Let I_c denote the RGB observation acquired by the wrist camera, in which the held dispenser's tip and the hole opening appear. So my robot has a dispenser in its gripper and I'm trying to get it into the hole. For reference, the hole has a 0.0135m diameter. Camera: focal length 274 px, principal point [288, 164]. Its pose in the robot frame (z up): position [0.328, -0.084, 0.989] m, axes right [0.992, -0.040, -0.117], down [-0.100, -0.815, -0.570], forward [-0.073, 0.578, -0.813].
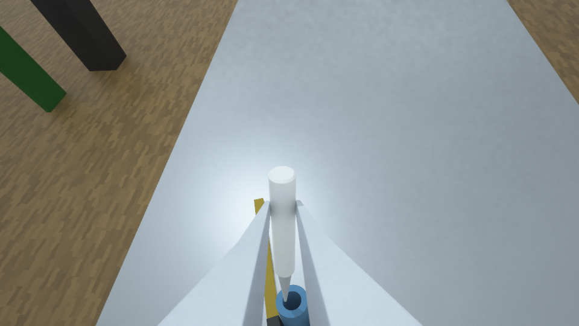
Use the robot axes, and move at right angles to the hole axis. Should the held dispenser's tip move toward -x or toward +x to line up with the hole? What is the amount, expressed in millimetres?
+x, 4.2 mm

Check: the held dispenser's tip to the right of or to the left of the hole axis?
Left

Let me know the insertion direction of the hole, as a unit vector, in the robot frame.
[0.05, -0.31, -0.95]

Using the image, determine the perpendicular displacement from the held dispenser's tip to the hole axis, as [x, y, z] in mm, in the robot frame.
[4.2, 0.4, 0.1]

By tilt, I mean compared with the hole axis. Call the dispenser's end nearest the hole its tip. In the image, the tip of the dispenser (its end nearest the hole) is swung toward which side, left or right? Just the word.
left

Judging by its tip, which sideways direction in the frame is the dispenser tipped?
Left

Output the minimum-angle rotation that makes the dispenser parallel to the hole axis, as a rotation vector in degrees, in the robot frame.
[1, -9, 3]
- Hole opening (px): [291, 300]
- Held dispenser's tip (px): [285, 300]
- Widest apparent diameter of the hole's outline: 20 px
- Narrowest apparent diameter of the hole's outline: 18 px
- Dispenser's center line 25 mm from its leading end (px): [284, 279]
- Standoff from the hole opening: 1.7 mm
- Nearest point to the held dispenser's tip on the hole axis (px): [291, 299]
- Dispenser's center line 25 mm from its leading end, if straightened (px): [278, 280]
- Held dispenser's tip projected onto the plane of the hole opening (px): [285, 301]
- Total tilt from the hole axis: 10 deg
